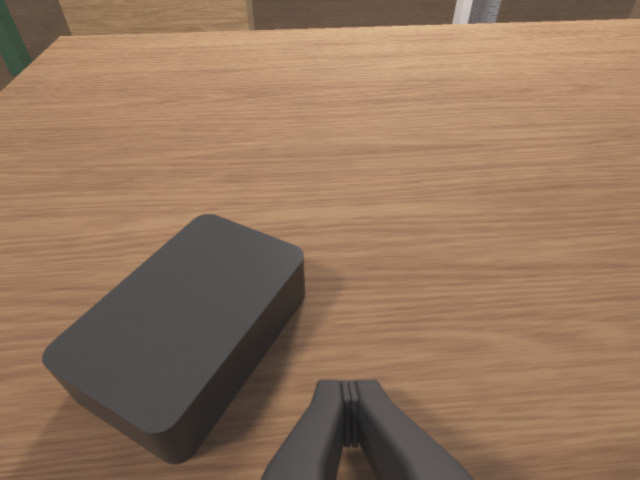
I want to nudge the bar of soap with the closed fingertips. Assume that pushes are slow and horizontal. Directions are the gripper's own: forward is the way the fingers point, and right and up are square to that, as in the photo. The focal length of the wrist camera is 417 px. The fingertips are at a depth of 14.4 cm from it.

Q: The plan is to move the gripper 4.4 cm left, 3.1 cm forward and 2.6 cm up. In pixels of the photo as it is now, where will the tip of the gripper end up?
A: (236, 307)

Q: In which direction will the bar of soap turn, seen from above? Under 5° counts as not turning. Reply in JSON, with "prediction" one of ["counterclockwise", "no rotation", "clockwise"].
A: {"prediction": "counterclockwise"}
